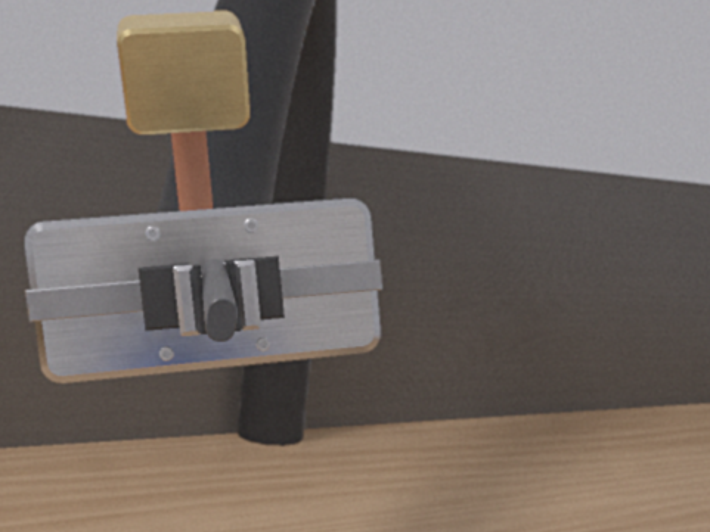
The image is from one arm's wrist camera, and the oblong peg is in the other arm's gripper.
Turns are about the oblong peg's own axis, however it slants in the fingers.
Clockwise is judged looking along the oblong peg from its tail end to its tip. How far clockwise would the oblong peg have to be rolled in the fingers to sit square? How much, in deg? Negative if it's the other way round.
13
